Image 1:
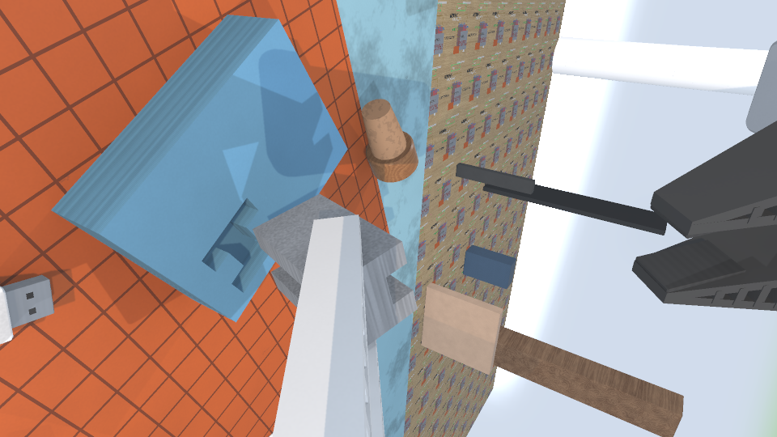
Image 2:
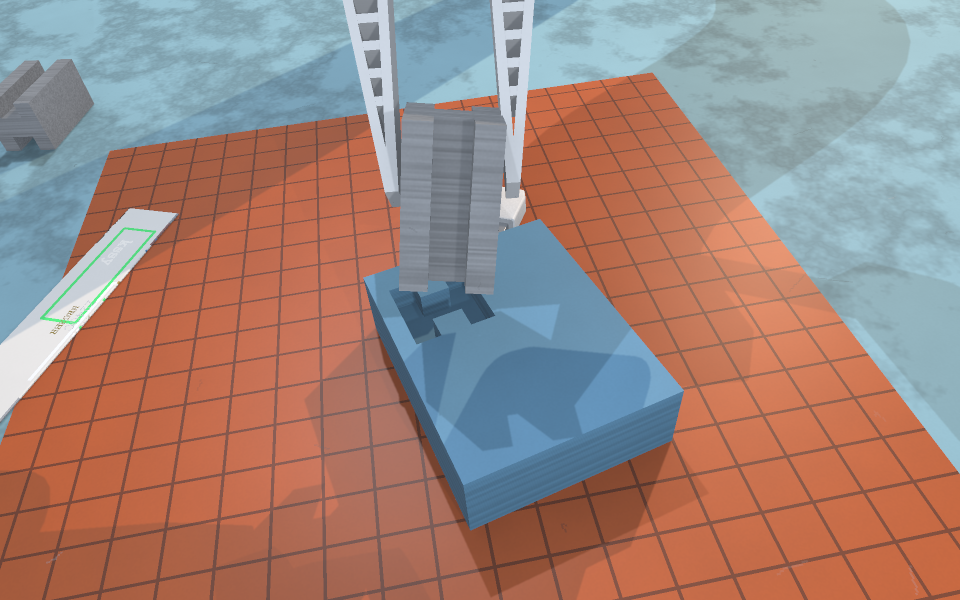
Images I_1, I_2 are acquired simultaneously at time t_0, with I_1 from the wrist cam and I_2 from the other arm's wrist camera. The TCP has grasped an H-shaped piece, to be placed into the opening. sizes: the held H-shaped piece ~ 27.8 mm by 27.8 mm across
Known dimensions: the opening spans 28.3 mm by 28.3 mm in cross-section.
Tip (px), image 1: (298, 241)
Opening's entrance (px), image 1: (245, 246)
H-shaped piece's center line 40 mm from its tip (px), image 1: (358, 287)
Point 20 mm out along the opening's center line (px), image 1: (283, 262)
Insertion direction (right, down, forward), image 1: [-0.85, -0.26, 0.46]
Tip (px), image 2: (446, 274)
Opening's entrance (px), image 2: (440, 302)
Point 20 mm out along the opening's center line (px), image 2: (434, 259)
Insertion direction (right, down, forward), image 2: [0.06, 0.70, 0.71]
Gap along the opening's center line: 21.1 mm
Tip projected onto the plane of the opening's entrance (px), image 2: (452, 320)
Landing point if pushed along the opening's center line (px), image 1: (258, 226)

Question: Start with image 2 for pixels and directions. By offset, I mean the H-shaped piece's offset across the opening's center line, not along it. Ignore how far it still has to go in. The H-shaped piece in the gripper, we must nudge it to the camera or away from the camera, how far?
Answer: Away from the camera, 9.0 mm.

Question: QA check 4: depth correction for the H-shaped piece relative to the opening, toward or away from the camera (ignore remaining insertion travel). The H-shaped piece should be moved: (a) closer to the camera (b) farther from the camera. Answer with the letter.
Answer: b

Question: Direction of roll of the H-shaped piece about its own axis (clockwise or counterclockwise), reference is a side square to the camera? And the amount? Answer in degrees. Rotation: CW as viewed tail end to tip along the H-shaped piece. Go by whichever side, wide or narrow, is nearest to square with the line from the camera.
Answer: Counterclockwise, 1°

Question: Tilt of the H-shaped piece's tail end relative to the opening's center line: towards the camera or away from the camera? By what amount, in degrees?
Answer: Away, 19°

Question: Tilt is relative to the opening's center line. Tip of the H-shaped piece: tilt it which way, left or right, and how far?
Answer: 10° to the right

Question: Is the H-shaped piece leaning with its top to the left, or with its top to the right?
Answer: Top to the right

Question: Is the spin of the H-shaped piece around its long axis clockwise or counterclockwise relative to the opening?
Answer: Clockwise
